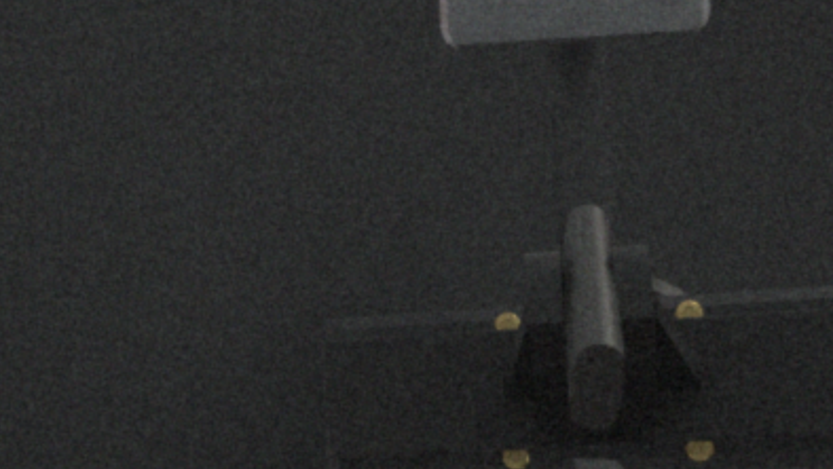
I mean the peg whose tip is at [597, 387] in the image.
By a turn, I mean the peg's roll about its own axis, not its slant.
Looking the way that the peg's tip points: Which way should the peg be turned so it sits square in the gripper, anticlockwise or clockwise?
clockwise
